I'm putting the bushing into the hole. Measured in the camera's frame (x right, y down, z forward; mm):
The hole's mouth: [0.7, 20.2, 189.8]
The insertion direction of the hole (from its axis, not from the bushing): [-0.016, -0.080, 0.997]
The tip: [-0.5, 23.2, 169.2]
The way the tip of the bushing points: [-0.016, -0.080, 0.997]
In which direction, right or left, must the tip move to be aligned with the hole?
Right
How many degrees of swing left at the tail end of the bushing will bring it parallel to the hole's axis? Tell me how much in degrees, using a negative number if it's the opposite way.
0.0
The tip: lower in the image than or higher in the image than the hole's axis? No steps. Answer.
Lower
